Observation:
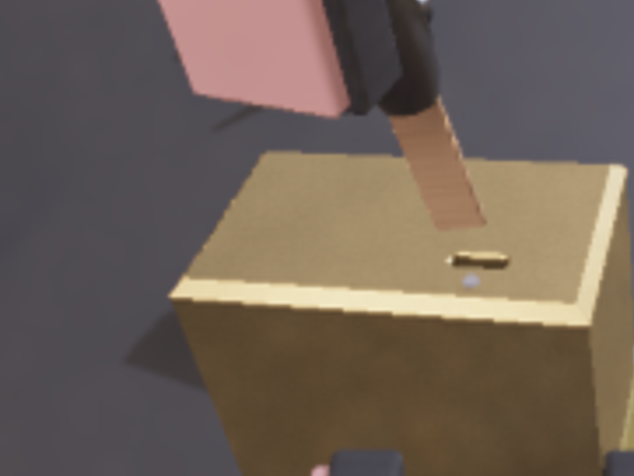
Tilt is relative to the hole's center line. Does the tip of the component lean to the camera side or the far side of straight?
It leans to the camera side, by 7°.

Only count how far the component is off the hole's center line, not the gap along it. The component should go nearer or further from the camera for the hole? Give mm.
Further, 3.8 mm.

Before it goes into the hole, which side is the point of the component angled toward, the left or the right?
It's angled toward the right.

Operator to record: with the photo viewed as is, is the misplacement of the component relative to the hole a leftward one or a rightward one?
Leftward

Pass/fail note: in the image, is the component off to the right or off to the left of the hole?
Off to the left
